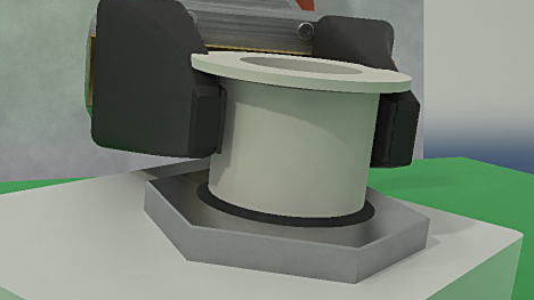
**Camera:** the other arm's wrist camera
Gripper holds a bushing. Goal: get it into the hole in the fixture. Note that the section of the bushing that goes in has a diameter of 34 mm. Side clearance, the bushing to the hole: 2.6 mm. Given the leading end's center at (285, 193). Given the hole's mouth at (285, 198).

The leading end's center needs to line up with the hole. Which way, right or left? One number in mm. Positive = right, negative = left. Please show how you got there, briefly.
Leading end at (285, 193), hole at (285, 198)
Gap along the axis ≈ 1.3 mm
Pushed straight in, it lands at (285, 198)
Its miss has a component of 0.0 px right
Scale that way ≈ 4.58 px/mm
Offset = 0.0 / 4.58 = 0.0 mm
Final answer: 0.0
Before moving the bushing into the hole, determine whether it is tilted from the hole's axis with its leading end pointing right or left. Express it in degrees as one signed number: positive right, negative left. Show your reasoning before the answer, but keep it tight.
Leading end at (285, 193)
20 mm back along its center line: (296, 102)
If it were straight, that would be at (296, 102)
The difference has a component of 0.0 px right
At about 4.73 px/mm, that's 0.0 / 4.73 = 0.0 mm
Its rear end leans asin(0.0 / 20) = 0° that way
Final answer: 0
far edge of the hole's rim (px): (287, 177)
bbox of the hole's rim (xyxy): [196, 175, 374, 227]
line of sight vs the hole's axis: 75°
